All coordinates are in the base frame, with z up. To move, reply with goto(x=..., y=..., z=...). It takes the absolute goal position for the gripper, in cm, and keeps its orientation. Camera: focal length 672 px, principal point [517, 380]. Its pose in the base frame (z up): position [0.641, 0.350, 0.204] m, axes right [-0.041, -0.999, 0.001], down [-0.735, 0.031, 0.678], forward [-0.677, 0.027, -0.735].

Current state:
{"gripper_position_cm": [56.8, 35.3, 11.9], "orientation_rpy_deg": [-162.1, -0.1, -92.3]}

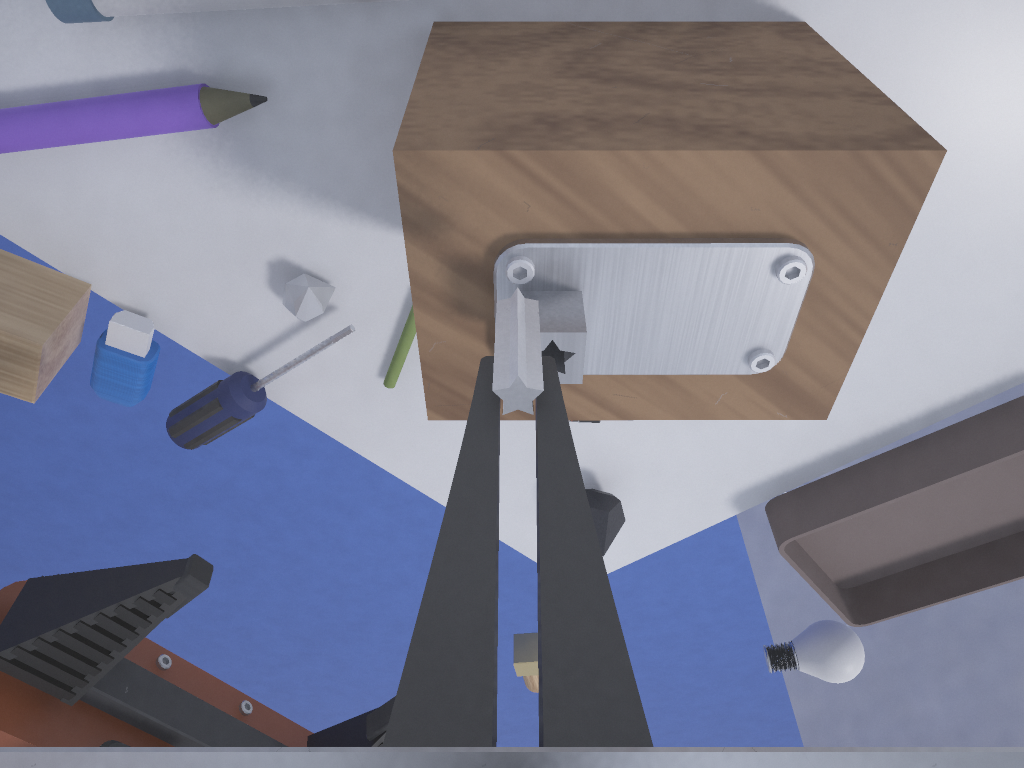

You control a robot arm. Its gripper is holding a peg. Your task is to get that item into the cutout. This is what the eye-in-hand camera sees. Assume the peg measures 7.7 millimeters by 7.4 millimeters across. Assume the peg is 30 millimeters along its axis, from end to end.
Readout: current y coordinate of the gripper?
35.3 cm
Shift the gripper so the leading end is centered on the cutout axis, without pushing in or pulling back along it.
goto(x=55.4, y=34.7, z=11.9)
